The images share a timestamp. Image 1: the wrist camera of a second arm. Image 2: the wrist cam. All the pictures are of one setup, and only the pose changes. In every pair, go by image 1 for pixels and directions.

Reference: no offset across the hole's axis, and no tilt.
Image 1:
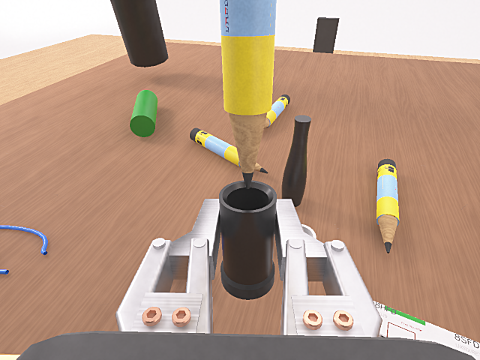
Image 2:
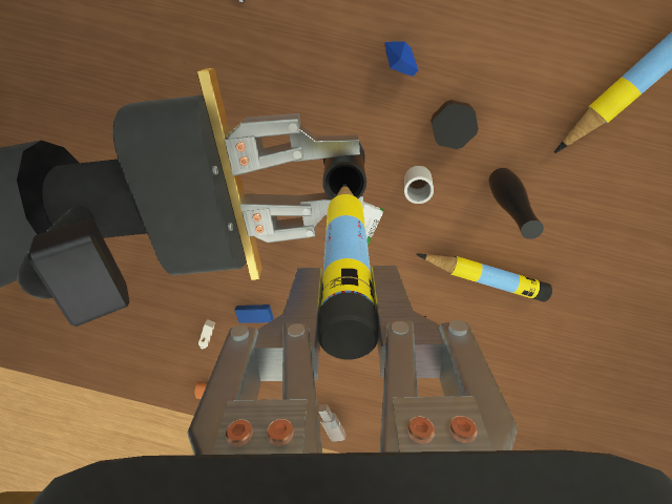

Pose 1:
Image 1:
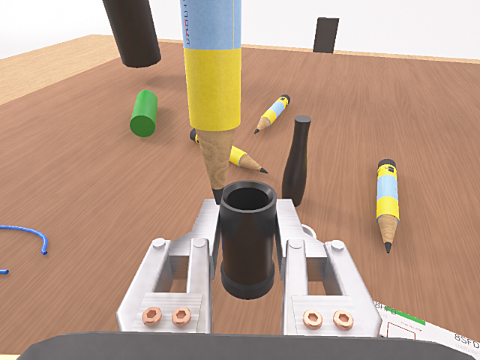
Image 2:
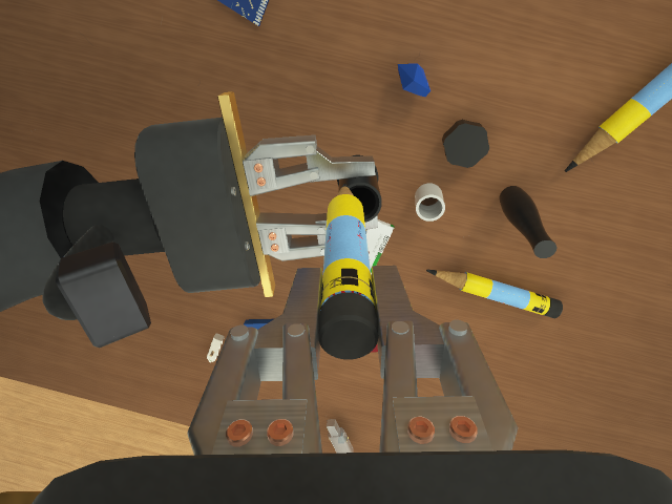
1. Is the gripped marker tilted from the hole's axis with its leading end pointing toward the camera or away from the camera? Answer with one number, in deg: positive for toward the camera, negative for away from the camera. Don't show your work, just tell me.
0

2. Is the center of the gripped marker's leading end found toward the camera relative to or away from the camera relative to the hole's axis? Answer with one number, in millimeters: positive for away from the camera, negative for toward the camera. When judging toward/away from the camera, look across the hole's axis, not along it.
-6.9
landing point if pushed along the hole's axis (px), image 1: (218, 205)
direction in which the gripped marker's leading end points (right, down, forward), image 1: [-0.01, 0.86, 0.51]

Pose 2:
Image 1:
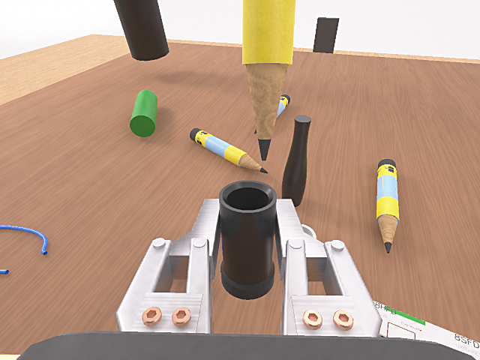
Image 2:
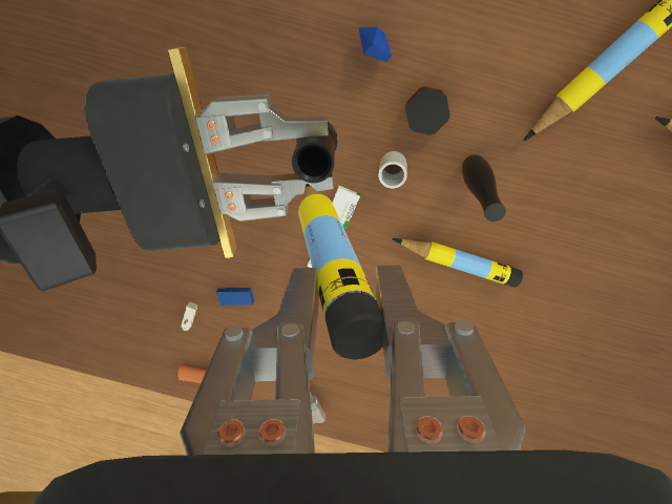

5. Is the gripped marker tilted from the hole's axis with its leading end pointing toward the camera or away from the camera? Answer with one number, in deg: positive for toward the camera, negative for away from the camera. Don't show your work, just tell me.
11

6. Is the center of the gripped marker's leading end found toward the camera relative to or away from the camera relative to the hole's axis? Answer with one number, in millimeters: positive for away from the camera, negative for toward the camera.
-2.6
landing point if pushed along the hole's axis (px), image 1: (262, 198)
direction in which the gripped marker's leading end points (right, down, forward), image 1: [0.00, 0.94, 0.33]

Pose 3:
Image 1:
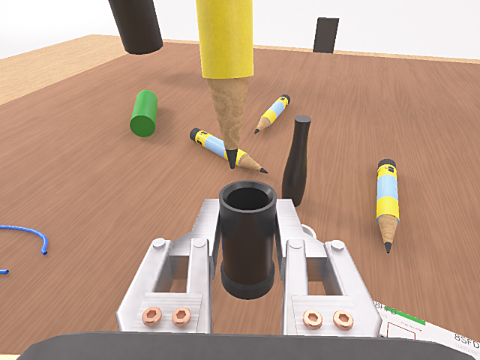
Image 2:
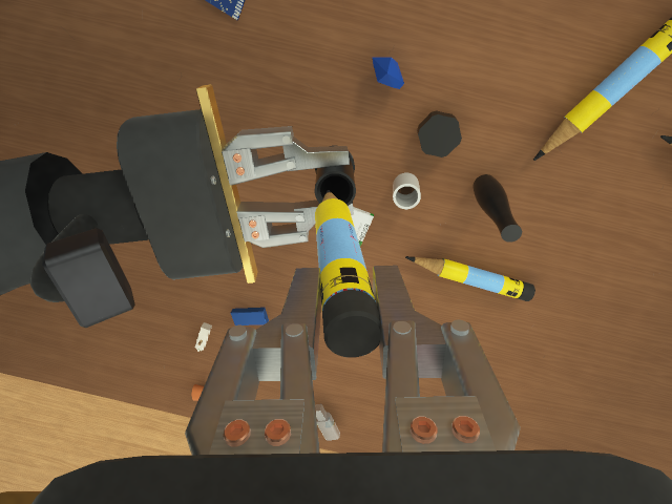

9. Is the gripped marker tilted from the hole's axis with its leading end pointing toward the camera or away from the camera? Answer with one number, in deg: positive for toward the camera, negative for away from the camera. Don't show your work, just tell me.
4

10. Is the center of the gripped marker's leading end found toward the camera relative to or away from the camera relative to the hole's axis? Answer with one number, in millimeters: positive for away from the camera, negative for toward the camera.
-3.2
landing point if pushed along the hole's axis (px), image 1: (233, 199)
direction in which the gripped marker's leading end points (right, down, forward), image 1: [0.03, 0.89, 0.45]

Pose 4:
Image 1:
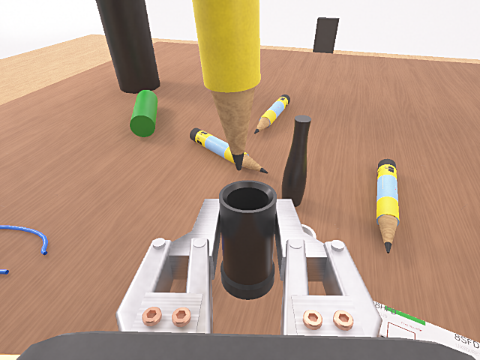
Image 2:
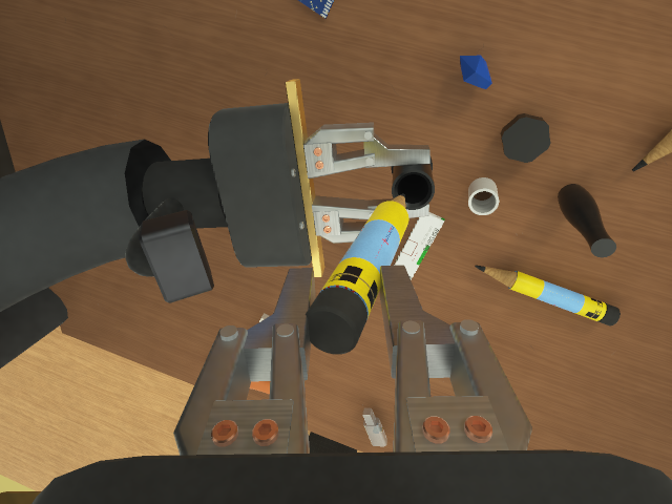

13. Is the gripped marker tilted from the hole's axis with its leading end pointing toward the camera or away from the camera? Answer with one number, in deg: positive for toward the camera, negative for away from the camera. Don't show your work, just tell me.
-10

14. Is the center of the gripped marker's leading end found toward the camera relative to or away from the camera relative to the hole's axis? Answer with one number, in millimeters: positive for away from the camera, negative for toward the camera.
-5.4
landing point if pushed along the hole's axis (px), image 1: (239, 202)
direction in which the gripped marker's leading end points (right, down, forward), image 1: [0.06, 0.76, 0.65]

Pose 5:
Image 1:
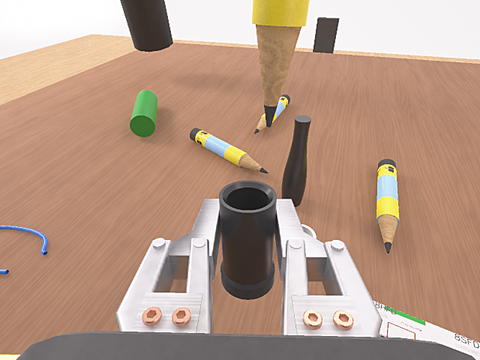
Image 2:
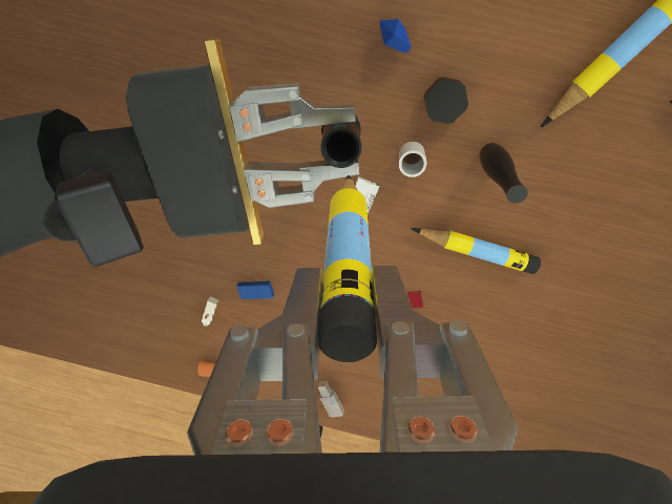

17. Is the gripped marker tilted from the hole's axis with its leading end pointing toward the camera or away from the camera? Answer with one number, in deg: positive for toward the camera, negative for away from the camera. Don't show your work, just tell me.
-1

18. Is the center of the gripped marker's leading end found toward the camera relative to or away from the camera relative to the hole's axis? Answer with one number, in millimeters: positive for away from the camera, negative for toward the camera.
3.6
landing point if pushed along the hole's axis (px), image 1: (265, 190)
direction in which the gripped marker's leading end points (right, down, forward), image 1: [-0.04, 0.84, 0.54]
